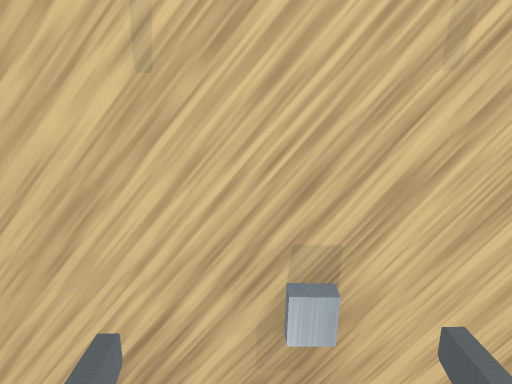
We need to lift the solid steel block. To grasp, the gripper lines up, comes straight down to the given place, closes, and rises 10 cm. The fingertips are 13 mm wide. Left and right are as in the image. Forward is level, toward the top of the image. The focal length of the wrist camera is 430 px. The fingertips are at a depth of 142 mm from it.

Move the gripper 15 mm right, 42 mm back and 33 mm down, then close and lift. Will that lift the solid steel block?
No.

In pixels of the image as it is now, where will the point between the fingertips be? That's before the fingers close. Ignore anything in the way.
[307, 376]

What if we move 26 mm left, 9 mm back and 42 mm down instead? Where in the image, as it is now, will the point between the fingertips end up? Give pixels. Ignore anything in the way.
[211, 298]

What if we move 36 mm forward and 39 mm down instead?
[275, 201]
